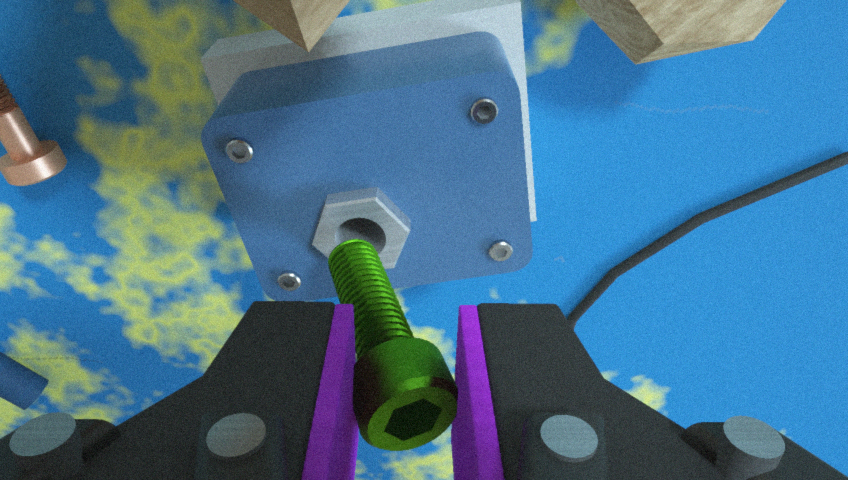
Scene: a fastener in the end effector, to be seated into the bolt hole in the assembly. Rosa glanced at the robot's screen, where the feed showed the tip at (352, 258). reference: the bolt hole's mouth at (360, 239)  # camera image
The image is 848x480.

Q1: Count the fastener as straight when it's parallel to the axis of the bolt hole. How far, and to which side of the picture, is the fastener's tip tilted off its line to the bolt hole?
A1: 17° to the left

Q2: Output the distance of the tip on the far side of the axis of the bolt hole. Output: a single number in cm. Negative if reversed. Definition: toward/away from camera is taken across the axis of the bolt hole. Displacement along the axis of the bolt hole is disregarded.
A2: 0.05
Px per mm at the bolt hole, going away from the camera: 5.0
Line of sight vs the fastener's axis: 38°
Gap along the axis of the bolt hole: 0.48 cm
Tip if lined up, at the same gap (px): (358, 256)
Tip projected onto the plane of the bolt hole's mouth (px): (354, 240)
